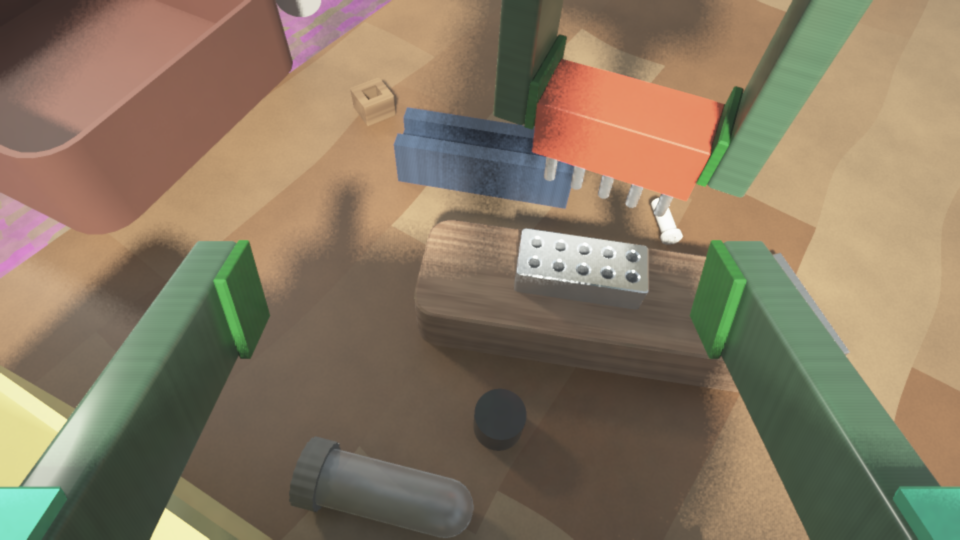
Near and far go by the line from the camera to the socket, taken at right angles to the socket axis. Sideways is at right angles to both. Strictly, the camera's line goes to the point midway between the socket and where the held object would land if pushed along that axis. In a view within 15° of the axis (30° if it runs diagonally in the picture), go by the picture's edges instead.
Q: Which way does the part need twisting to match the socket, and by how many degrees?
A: Counterclockwise, 15°
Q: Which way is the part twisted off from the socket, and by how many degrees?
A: Clockwise, 15°
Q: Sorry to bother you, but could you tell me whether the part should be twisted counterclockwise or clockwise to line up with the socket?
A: Counterclockwise
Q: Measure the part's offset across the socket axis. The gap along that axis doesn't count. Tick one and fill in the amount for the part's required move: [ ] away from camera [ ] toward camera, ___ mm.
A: Toward camera, 3 mm
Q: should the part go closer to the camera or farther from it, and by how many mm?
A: closer to the camera, 3 mm
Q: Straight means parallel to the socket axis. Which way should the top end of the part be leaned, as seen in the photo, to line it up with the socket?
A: Right
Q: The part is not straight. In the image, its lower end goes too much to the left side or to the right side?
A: right
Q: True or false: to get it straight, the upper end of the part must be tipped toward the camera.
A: False
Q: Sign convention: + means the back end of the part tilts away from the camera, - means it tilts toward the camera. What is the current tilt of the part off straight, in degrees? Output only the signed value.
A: -3
